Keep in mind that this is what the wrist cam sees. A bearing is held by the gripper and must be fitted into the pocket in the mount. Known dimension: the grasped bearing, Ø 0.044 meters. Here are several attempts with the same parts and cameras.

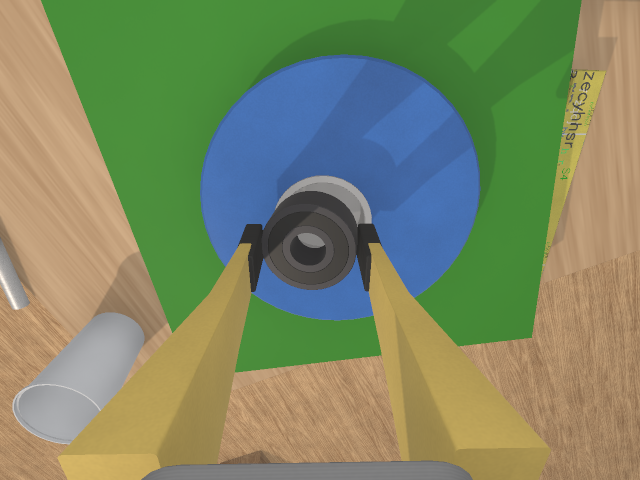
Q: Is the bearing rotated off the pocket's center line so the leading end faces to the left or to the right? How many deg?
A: 9 deg right
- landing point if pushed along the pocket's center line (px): (313, 224)

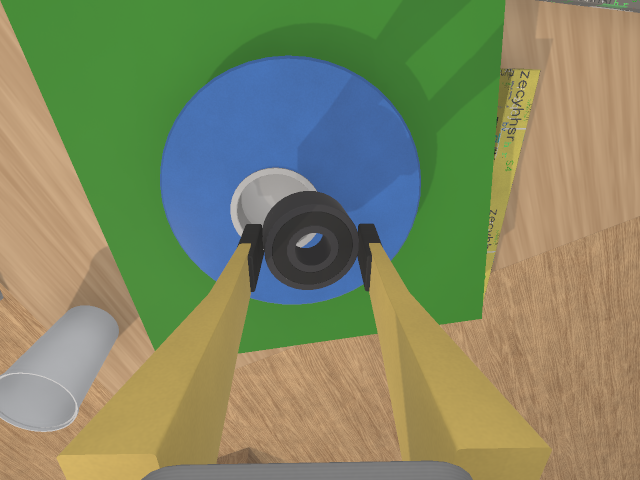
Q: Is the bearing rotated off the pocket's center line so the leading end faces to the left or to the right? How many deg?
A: 8 deg left
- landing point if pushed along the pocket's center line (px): (305, 212)
